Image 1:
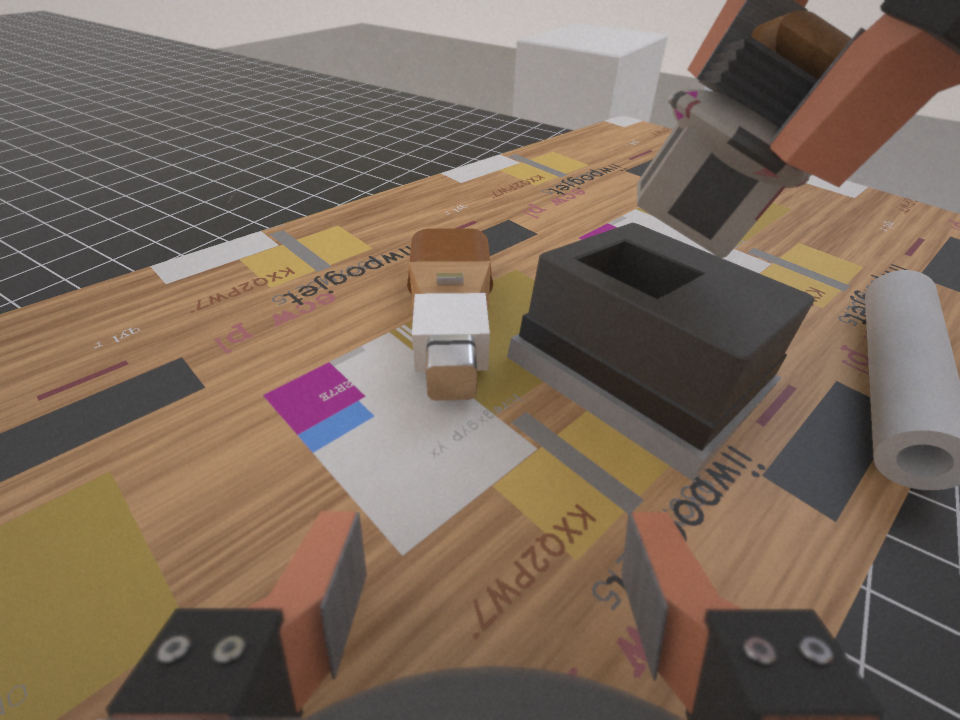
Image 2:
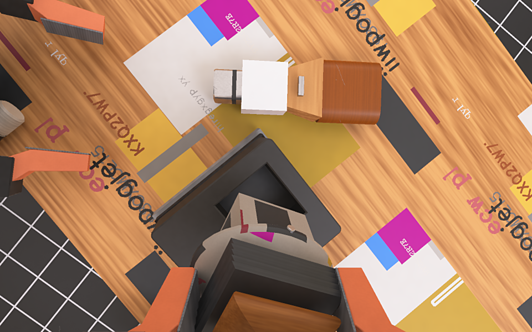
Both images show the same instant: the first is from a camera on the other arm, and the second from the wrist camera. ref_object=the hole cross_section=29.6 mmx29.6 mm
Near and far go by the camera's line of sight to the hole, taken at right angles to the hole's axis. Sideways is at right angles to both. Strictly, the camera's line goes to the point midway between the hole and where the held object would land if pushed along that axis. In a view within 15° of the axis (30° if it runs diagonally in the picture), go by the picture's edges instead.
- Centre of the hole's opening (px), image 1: (639, 265)
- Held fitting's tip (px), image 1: (675, 220)
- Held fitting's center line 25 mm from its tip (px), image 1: (736, 140)
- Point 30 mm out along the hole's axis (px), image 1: (670, 169)
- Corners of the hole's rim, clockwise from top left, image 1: (575, 258), (625, 239), (703, 273), (657, 298)
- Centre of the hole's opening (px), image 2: (261, 209)
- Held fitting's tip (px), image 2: (257, 230)
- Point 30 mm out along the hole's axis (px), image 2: (273, 228)
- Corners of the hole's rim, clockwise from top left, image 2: (215, 206), (266, 163), (306, 212), (256, 253)
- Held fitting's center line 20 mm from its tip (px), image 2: (262, 264)
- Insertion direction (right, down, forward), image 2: [-0.16, -0.11, 0.98]
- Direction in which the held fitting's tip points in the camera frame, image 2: [-0.11, -0.44, 0.89]
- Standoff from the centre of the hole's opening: 17.0 mm
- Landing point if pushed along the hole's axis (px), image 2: (252, 219)
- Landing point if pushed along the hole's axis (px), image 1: (657, 272)
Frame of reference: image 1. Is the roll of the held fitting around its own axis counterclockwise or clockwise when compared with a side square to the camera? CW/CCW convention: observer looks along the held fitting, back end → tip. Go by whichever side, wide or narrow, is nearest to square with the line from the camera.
Counterclockwise
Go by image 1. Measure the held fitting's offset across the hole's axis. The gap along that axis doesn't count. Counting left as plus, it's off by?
-5.9 mm
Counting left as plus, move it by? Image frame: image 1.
5.9 mm
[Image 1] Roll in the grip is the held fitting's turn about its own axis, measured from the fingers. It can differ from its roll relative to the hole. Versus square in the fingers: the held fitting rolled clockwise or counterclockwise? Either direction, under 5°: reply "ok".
Clockwise
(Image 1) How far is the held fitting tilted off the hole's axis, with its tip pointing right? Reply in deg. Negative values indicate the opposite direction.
-19
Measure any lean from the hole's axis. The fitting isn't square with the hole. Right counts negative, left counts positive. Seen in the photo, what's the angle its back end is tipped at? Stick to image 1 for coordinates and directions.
-19°
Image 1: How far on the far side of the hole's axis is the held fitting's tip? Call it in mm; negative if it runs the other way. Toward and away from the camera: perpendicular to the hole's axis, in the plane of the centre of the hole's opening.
-1.8
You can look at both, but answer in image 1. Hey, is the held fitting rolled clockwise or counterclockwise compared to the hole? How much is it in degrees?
Counterclockwise, 29°
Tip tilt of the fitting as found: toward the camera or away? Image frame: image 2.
As found, the tip is tilted 17° toward the camera.
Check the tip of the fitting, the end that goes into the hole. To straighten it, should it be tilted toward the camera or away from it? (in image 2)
Away from it
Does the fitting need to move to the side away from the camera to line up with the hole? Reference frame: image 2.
No
